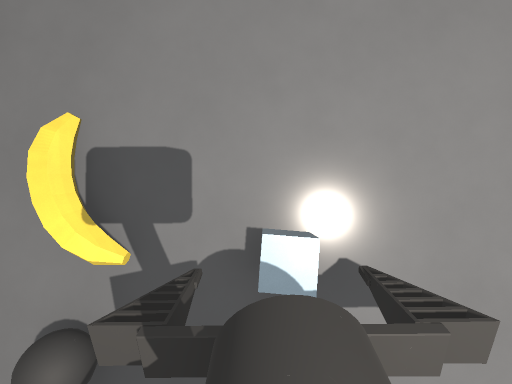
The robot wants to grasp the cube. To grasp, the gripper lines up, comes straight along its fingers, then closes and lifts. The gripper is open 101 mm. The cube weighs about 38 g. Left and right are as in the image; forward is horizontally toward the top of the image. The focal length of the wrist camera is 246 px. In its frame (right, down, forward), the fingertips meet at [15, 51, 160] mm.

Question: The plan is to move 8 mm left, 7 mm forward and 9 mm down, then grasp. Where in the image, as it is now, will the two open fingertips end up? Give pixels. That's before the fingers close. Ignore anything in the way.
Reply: [194, 257] and [341, 254]

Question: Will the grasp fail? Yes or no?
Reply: No
